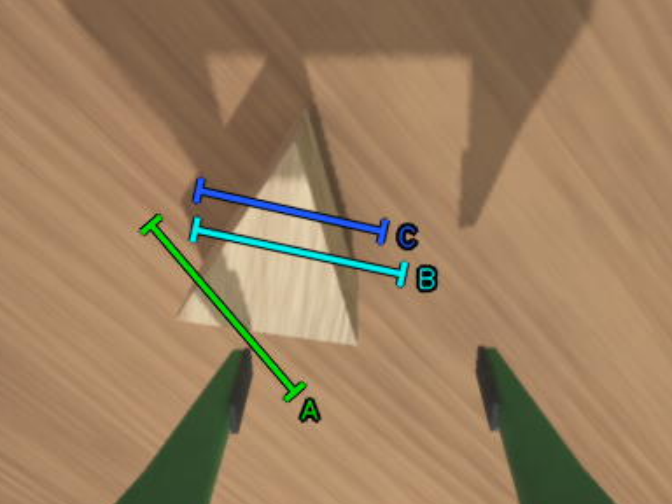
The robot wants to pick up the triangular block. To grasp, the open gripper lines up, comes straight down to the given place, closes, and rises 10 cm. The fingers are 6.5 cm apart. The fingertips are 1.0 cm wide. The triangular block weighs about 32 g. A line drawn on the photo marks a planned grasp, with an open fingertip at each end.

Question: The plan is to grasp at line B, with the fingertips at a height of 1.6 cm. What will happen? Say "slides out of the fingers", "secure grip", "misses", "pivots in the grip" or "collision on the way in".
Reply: secure grip
